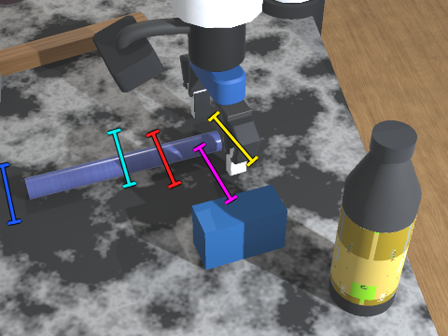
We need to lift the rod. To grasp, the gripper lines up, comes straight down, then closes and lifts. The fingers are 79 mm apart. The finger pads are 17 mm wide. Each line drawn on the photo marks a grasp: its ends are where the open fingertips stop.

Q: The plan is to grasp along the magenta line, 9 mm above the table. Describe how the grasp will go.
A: A finger hits the rod on the way in.
